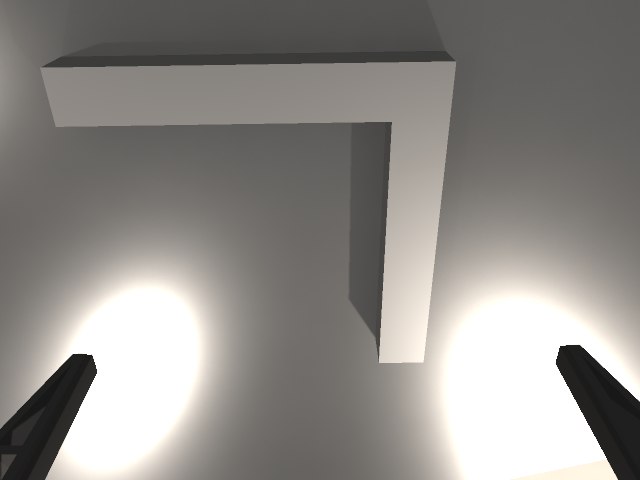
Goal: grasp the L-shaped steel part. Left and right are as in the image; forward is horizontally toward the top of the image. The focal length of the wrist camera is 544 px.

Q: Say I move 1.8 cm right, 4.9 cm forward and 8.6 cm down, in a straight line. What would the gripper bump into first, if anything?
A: The L-shaped steel part
